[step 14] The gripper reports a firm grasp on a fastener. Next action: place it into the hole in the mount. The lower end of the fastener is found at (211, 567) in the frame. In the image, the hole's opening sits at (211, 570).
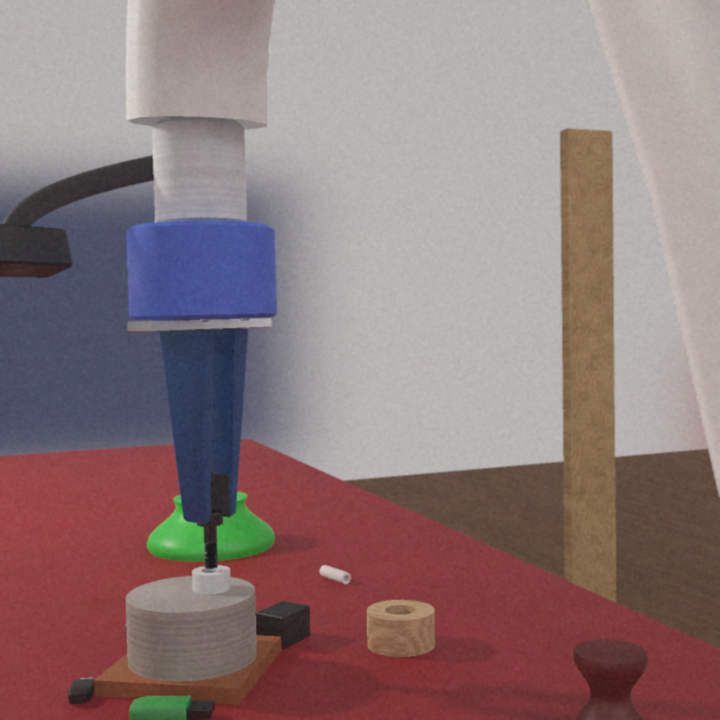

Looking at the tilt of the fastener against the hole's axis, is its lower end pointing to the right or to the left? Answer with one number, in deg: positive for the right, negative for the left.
0
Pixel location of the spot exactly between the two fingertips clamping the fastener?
(209, 518)
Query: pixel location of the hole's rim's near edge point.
(211, 572)
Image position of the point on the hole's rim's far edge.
(211, 568)
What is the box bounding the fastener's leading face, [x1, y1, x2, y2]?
[204, 565, 217, 569]
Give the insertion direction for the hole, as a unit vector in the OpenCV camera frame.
[0.02, 1.00, 0.05]
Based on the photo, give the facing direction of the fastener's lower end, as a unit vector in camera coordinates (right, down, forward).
[0.02, 1.00, 0.05]
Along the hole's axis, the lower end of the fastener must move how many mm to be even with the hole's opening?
2 mm
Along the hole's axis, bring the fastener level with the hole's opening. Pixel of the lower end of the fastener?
(211, 570)
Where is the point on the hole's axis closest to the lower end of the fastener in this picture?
(211, 567)
